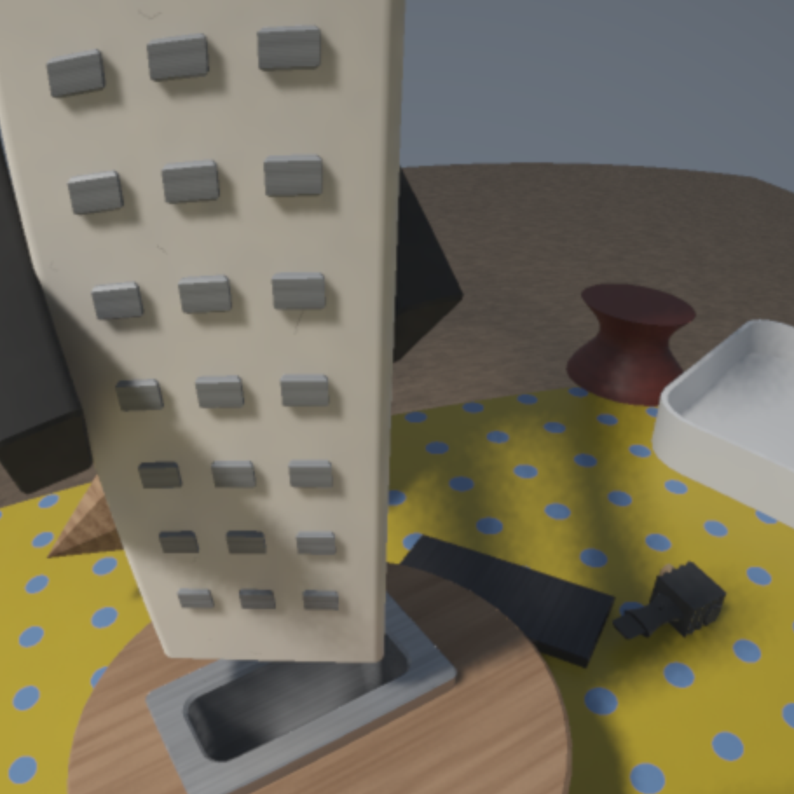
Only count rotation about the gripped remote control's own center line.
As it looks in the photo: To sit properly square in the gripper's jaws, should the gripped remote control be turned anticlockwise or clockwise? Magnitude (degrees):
anticlockwise, 32°
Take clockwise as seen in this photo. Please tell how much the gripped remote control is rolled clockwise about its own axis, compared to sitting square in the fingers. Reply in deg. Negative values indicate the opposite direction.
32
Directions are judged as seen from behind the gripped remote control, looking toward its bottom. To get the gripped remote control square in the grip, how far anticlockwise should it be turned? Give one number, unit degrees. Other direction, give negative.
32
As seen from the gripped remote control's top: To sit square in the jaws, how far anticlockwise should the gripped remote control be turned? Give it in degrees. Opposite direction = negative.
32
